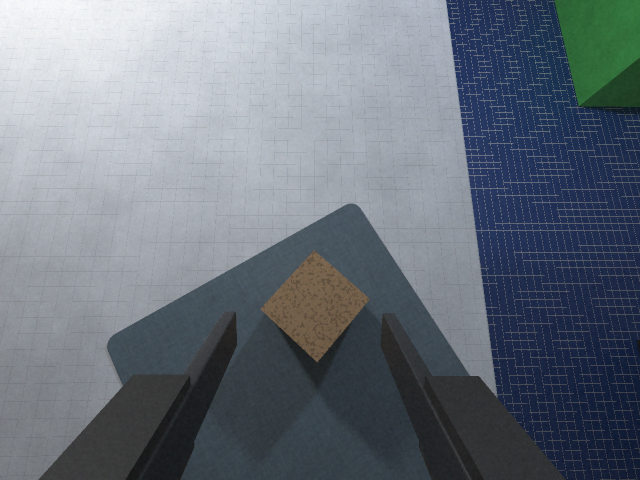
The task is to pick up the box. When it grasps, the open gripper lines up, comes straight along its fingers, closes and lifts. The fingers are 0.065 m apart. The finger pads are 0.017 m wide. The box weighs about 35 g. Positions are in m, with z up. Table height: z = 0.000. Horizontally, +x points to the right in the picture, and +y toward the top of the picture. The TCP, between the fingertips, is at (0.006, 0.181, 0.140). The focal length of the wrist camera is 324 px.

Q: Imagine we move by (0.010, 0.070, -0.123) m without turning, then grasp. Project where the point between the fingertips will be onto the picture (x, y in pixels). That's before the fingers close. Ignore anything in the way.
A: (322, 243)

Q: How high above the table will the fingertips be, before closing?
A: 0.016 m

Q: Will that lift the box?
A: No.

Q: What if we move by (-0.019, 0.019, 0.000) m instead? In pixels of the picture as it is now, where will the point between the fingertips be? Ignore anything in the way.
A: (268, 287)

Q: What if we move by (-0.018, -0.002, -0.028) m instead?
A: (276, 331)
